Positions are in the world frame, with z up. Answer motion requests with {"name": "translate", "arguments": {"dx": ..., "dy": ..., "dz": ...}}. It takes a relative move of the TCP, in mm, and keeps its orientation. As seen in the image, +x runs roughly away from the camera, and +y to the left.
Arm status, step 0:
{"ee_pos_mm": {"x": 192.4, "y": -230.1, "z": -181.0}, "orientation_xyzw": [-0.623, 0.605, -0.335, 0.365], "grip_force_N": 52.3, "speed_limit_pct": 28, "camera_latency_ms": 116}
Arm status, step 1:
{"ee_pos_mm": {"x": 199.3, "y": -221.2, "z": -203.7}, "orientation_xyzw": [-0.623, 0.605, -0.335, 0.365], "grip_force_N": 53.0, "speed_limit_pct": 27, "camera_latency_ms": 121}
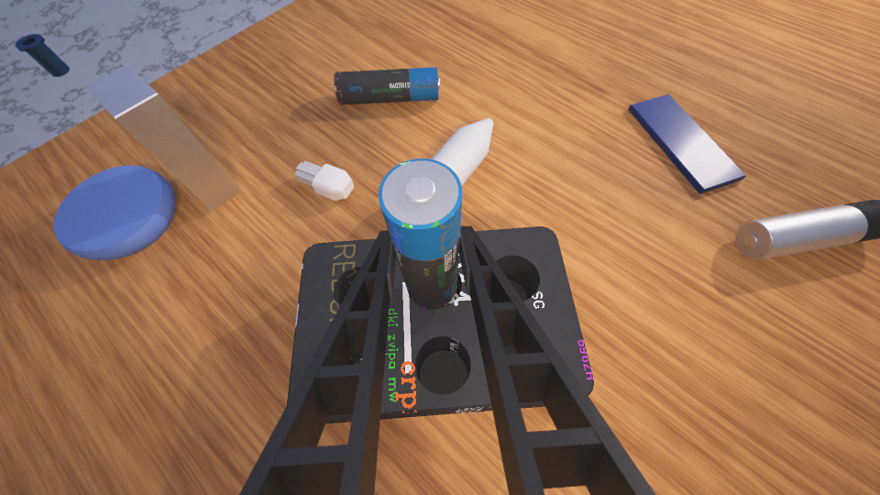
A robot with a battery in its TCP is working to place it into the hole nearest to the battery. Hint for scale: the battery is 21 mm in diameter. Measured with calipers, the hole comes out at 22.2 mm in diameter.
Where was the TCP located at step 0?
{"x": 192.4, "y": -230.1, "z": -181.0}
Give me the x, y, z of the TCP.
{"x": 199.3, "y": -221.2, "z": -203.7}
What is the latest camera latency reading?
121 ms
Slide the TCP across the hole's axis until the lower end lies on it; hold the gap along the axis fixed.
{"name": "translate", "arguments": {"dx": 2.8, "dy": -1.9, "dz": 0.0}}
